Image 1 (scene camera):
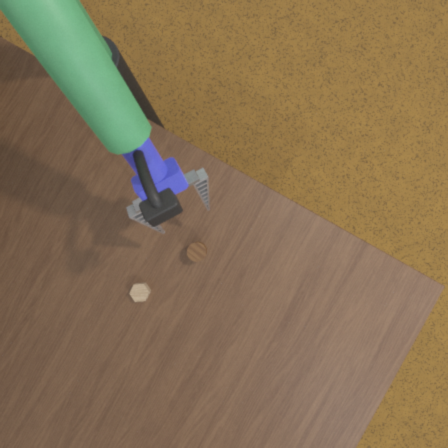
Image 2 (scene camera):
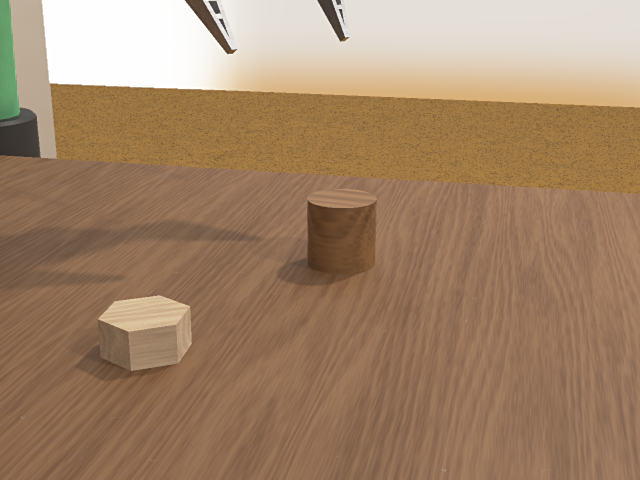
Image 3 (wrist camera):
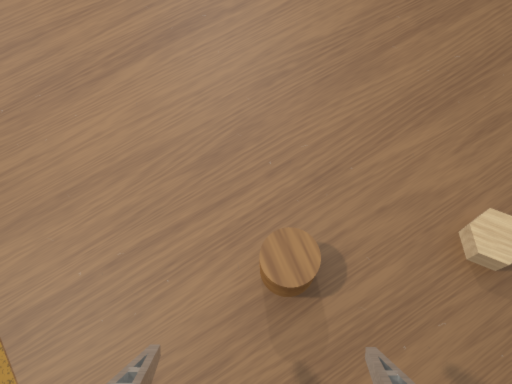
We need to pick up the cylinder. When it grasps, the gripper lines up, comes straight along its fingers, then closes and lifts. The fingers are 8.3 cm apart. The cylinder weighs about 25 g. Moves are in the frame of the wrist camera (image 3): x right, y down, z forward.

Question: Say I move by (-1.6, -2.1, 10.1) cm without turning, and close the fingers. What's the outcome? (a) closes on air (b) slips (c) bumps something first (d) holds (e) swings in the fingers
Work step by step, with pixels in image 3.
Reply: Open fingertips: (171, 260) and (300, 261)
Their height above the table: 2.8 cm
Way in: a finger hits the cylinder at (307, 273).
Answer: c

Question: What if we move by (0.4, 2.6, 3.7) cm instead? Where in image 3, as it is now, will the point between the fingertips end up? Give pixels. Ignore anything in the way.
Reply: (270, 376)
